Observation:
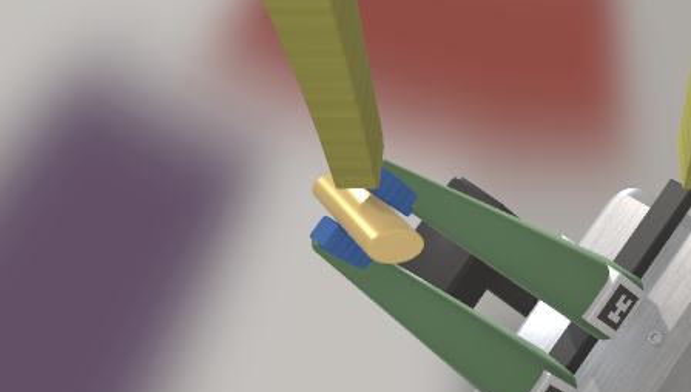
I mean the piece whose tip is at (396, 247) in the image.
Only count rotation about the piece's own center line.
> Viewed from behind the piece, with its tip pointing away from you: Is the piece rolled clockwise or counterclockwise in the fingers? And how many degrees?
Clockwise, 30 degrees

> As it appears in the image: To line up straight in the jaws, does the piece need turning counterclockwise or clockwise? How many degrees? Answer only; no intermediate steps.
Clockwise, 30 degrees

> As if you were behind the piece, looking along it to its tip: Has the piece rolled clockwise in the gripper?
Yes

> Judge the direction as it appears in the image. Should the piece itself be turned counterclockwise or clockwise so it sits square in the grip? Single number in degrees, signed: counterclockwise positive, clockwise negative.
-30
